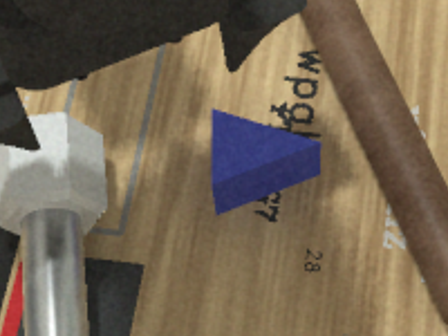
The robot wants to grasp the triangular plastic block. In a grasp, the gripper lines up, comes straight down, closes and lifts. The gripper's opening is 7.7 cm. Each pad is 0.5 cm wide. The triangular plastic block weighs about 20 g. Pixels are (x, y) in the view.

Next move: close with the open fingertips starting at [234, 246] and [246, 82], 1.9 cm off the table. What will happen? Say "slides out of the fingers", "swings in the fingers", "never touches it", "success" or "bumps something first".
success
